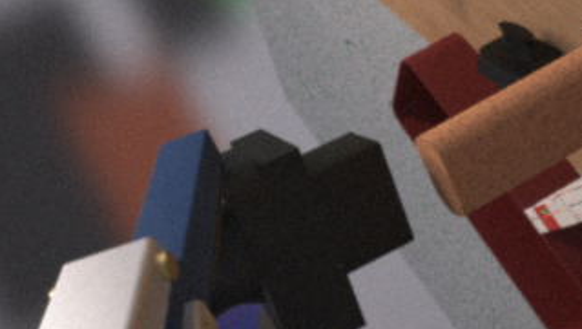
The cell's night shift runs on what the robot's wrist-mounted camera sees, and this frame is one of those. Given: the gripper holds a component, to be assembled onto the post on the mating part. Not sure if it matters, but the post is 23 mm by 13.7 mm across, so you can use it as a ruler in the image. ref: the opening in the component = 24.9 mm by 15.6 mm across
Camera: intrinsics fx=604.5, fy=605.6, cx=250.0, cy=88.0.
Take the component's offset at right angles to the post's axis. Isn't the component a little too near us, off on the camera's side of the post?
No
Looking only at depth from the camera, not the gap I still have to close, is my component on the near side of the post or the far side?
It's on the far side.
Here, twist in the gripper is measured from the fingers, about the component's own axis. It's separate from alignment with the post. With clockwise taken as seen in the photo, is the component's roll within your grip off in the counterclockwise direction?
Yes
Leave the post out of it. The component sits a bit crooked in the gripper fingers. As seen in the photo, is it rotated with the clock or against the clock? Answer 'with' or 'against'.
against
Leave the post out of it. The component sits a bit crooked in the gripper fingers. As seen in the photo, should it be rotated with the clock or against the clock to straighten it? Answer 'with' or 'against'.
with
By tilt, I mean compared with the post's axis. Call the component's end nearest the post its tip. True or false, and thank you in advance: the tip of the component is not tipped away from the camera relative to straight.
False
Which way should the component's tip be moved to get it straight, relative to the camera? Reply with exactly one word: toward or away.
toward
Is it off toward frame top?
Yes
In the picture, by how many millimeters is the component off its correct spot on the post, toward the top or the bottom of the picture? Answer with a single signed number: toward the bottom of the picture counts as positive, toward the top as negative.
-5.8 mm
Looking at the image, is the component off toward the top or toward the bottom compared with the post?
It's off toward the top of the image.
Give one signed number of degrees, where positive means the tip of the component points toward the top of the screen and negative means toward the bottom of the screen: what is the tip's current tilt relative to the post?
-2.9
